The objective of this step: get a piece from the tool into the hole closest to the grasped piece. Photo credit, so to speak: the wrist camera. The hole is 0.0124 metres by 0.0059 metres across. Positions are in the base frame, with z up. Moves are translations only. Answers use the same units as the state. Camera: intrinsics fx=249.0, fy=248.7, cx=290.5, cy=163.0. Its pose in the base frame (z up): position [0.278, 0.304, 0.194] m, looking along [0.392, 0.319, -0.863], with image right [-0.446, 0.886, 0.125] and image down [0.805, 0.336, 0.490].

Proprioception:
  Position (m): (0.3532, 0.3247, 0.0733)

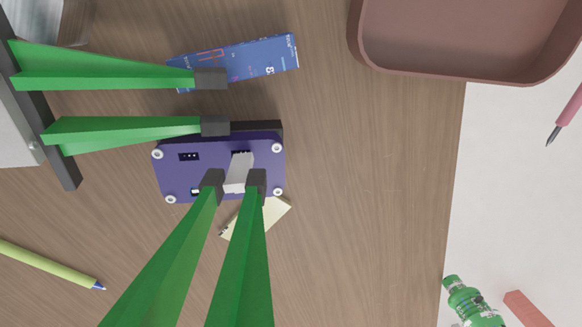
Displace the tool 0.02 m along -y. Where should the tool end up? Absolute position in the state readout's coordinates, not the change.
(0.3532, 0.3047, 0.0733)
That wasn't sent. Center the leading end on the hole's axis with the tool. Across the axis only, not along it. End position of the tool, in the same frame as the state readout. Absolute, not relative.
(0.3543, 0.3229, 0.0733)
